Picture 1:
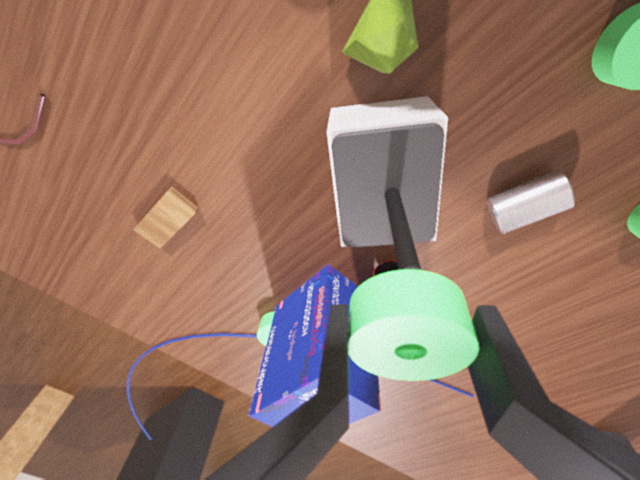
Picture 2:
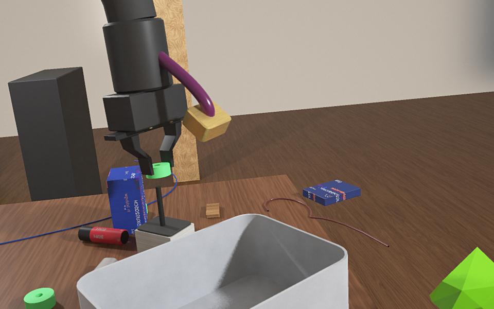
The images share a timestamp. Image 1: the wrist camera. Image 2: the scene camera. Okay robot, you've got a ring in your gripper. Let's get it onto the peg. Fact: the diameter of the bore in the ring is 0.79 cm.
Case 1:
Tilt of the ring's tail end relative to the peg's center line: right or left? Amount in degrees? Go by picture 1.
4° left
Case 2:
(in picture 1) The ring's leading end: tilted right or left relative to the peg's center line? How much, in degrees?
4° right
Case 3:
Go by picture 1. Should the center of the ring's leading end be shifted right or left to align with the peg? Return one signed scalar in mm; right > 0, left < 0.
4
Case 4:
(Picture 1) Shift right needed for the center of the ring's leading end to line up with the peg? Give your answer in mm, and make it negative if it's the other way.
4
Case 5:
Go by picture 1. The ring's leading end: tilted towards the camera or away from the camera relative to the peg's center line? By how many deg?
5° towards
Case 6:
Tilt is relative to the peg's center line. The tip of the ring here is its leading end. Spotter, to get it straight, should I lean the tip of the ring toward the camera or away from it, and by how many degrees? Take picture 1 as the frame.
Away from the camera, 5°
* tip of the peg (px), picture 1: [411, 274]
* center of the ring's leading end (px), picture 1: [405, 306]
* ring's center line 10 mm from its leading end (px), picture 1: [409, 339]
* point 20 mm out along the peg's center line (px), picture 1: [423, 327]
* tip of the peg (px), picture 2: [158, 186]
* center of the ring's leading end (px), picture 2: [158, 175]
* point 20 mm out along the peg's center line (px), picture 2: [156, 171]
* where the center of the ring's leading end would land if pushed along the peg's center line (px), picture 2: [160, 185]
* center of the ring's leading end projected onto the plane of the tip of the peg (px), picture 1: [399, 274]
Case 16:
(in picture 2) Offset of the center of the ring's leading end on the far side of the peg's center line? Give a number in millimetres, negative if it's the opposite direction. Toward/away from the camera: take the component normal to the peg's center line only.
2
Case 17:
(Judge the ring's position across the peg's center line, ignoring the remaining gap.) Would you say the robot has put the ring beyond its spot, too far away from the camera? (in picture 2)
Yes
